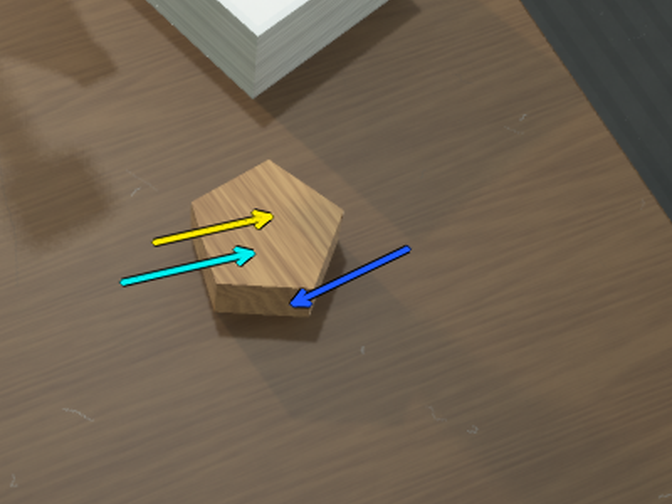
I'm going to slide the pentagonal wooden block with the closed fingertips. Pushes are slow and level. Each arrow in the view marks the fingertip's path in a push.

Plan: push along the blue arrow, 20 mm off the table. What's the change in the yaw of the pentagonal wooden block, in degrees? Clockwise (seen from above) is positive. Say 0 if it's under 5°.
32
